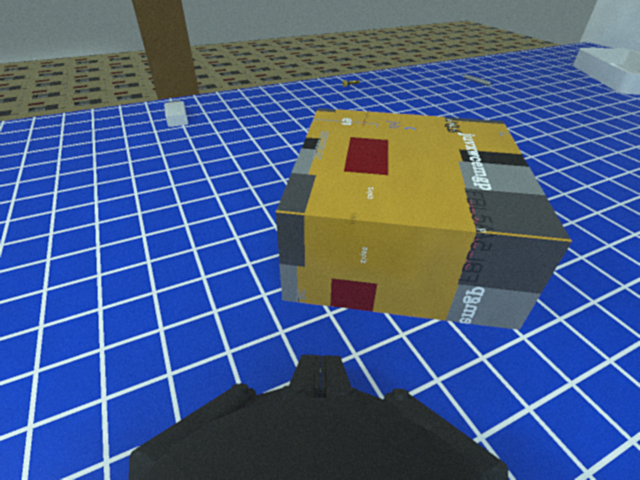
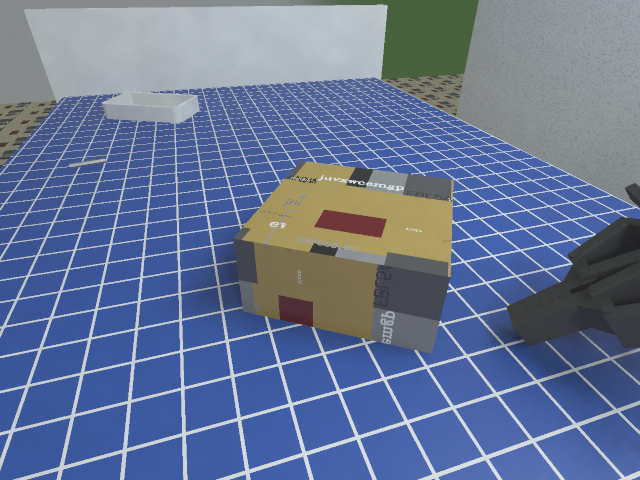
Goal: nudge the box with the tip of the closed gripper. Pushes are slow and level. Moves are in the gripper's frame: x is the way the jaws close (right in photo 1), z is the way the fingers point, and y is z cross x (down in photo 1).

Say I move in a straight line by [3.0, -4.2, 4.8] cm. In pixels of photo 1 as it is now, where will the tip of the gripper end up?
[380, 266]

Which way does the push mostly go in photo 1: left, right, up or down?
up

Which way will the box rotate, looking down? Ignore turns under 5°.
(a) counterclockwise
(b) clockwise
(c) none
c
